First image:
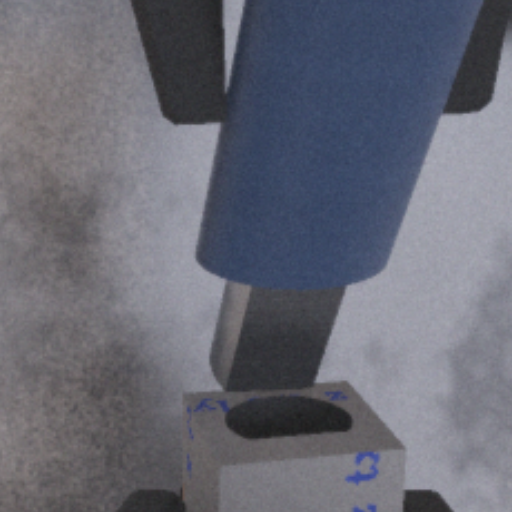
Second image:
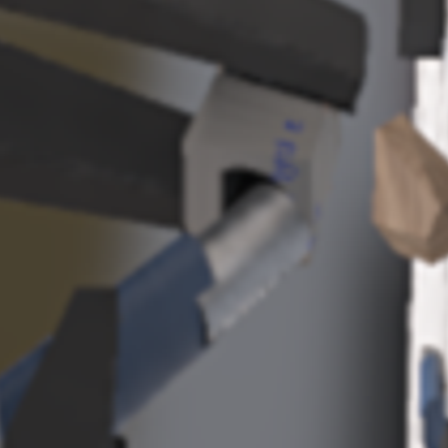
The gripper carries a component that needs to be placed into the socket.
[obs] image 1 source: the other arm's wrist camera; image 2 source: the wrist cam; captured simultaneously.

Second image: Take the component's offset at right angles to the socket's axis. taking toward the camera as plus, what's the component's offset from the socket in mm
+2.5 mm
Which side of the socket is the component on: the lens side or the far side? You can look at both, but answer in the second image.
the lens side
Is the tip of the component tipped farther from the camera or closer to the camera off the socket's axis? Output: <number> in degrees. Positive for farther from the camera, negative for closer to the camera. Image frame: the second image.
-11
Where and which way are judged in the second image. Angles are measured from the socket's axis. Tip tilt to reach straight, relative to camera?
11° away from the camera.
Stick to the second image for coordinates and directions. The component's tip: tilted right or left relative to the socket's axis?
right
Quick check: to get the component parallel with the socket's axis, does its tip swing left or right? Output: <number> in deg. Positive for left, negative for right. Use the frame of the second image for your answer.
28
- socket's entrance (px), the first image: (288, 419)
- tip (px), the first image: (262, 367)
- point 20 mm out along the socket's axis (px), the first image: (294, 207)
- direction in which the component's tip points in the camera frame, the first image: [-0.20, 0.66, 0.72]
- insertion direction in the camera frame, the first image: [-0.02, 0.94, 0.33]
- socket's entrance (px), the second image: (247, 204)
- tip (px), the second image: (280, 220)
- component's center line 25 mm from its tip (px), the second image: (130, 347)
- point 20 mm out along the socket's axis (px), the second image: (205, 324)
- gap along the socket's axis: 3.4 mm
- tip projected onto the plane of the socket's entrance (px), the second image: (285, 202)
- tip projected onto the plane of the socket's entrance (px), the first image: (261, 400)
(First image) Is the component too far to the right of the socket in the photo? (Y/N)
N
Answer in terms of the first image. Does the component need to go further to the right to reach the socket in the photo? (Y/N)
Y
